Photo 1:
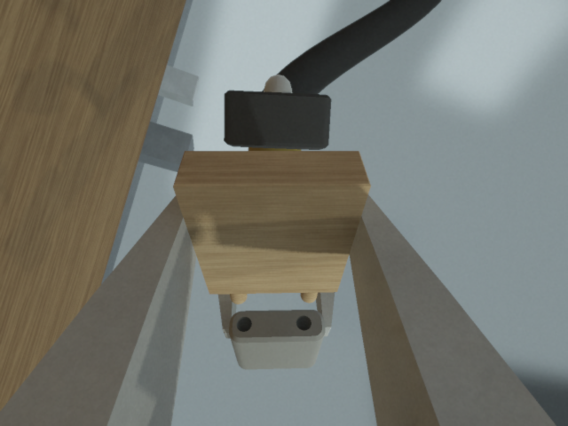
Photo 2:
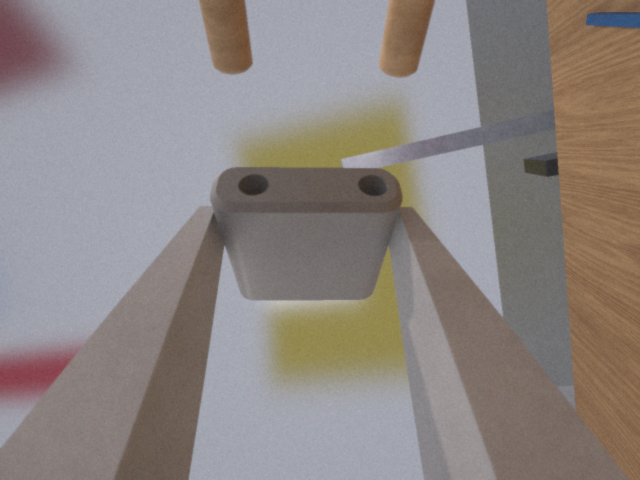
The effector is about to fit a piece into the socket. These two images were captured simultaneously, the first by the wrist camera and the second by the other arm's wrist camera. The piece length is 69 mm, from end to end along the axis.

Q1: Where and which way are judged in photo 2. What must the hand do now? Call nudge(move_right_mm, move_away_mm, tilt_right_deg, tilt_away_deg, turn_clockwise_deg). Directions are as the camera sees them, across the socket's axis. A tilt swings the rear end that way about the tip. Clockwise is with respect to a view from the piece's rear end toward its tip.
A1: nudge(0.0, 0.0, 0, 0, 0)

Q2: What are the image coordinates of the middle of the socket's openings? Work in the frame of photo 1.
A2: (274, 323)

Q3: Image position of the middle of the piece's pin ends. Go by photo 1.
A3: (273, 296)

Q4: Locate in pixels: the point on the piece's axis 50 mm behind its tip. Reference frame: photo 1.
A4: (273, 217)

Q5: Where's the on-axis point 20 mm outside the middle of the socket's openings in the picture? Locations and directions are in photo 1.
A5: (273, 305)

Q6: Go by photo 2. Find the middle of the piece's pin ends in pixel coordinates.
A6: (316, 68)

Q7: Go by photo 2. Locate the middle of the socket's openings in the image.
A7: (313, 184)

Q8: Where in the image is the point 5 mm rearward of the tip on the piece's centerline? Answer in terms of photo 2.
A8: (316, 37)

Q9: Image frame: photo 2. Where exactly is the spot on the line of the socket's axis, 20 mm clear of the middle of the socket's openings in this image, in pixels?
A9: (315, 110)

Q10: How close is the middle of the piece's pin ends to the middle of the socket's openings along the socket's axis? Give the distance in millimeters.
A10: 28 mm

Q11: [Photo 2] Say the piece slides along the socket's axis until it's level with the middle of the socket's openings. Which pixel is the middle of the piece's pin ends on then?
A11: (313, 184)

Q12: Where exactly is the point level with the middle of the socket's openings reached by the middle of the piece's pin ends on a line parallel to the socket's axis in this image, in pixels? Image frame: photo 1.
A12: (274, 323)

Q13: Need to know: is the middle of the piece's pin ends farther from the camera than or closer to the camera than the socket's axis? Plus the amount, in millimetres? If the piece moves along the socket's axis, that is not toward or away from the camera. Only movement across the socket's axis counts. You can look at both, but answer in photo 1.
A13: 0 mm
